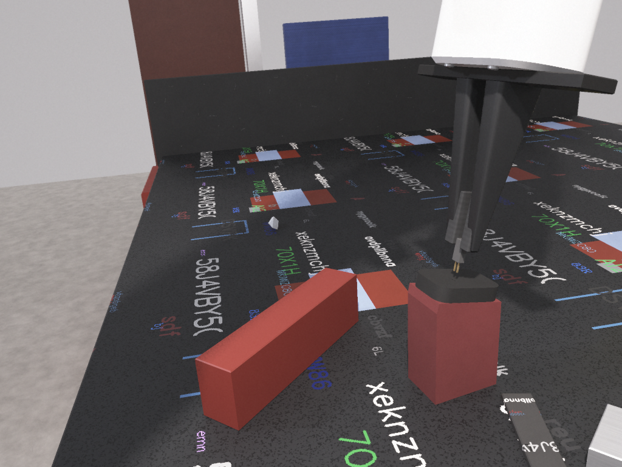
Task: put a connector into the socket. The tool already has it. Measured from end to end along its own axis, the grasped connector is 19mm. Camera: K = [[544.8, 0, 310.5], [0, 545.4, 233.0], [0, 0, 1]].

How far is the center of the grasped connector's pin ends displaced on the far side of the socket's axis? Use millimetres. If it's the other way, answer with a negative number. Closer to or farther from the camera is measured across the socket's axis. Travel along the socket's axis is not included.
-0.1
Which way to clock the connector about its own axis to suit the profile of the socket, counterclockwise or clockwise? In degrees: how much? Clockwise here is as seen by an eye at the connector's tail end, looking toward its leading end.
Unclear from this view: somewhere between 67° clockwise and 9° counterclockwise. A closer look or another angle would help.
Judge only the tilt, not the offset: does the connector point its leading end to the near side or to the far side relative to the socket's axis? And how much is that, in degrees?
Can't tell exactly from this view: somewhere between 4° to the near side and 29° to the far side. I'd look again from closer, or from another side.
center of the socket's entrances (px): (453,279)
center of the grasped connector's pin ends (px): (455,271)
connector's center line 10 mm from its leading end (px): (459,254)
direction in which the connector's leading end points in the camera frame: [-0.14, 0.95, 0.27]
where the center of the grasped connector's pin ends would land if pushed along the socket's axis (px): (453,279)
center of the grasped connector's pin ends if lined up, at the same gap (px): (455,271)
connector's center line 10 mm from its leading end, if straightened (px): (459,254)
